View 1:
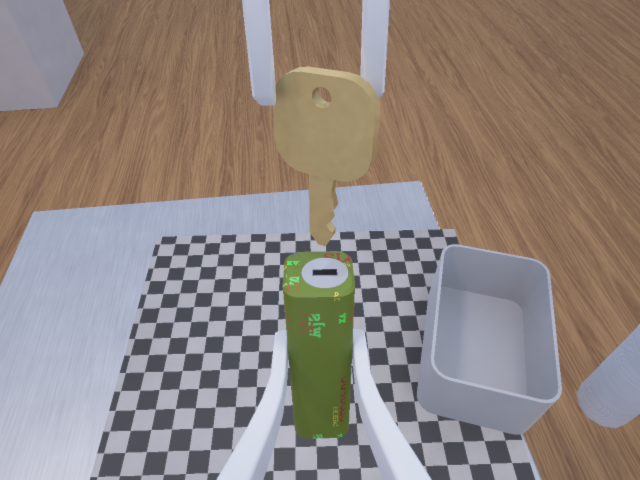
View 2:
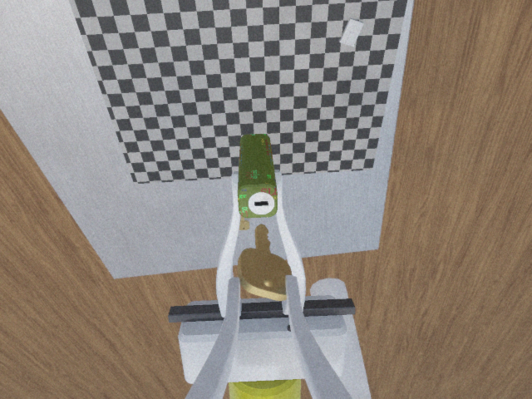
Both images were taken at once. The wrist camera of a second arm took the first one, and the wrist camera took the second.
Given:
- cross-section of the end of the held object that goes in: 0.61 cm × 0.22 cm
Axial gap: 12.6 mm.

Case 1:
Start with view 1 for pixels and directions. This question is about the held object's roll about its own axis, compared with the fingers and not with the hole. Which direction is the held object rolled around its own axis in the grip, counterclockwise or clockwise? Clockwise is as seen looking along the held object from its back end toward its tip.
Clockwise

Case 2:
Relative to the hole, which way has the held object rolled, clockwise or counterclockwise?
Clockwise

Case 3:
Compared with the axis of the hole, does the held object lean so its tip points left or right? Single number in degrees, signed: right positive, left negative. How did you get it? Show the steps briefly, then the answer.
Tip at (323, 242)
30 mm back along its center line: (324, 123)
If it were straight, that would be at (322, 121)
The difference has a component of 2.6 px right
At about 5.07 px/mm, that's 2.6 / 5.07 = 0.5 mm
Its back end leans asin(0.5 / 30) = 1° that way, so its tip points left
So: -1

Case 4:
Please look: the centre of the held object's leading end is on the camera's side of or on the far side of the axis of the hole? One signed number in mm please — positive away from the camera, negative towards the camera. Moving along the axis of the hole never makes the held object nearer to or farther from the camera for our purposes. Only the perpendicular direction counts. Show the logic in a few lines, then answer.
View 1: tip at (323, 242), hole at (324, 272)
View 2: tip at (261, 226), hole at (261, 203)
Let g be the gap along the axis, d the offset away from view 1's camera, and s the offset to the right in view 1
s ≈ -0.3 mm
In view 1 it looks 7.0 mm out along the axis: 0.76 g + 0.65 d = 7.0
In view 2 it looks 10.0 mm out along the axis: 0.52 g - 0.85 d + 0.03 s = 10.0
Solving: g = 12.7 mm, d = -4.0 mm
So: -4.0

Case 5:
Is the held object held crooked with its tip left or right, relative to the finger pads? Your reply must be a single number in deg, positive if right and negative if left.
-1
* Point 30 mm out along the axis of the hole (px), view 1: (323, 169)
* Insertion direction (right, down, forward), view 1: [0.02, 0.81, 0.58]
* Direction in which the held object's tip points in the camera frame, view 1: [0.00, 0.79, 0.61]
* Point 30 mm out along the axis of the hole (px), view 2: (263, 243)
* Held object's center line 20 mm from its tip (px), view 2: (264, 256)
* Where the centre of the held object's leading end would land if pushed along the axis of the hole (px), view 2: (260, 210)
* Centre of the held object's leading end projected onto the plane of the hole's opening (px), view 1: (324, 282)

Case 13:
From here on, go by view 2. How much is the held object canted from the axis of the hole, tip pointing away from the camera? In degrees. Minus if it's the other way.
-2

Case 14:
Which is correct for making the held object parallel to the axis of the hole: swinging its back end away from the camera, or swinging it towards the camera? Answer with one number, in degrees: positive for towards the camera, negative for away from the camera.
2
